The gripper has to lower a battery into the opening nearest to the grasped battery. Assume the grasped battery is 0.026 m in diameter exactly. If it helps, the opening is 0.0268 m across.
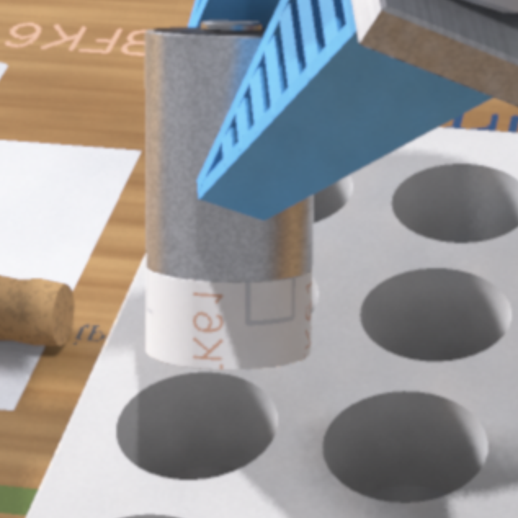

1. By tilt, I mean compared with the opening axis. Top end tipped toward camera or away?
away
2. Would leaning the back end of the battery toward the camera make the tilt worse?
No
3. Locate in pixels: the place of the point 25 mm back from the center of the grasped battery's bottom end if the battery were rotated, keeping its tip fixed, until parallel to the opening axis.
(215, 223)
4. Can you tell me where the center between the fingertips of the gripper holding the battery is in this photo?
(224, 121)
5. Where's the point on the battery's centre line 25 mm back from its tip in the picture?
(229, 195)
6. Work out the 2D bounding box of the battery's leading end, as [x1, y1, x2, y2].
[146, 335, 310, 371]
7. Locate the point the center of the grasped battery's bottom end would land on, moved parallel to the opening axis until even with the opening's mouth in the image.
(236, 427)
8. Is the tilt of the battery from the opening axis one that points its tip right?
No
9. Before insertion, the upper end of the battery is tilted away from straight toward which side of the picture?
Right
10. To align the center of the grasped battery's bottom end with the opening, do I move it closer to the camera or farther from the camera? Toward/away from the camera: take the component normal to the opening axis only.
Farther
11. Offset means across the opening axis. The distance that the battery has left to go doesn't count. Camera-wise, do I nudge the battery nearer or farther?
farther
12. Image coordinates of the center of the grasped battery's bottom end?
(228, 352)
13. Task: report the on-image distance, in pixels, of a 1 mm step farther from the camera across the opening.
4.0
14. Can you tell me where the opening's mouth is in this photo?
(196, 424)
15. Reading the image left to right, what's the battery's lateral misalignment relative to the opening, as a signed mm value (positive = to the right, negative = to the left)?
+6 mm
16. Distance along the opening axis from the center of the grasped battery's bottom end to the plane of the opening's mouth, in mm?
16 mm
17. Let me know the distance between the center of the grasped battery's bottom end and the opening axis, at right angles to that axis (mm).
7
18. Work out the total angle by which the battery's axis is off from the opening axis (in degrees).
26.7
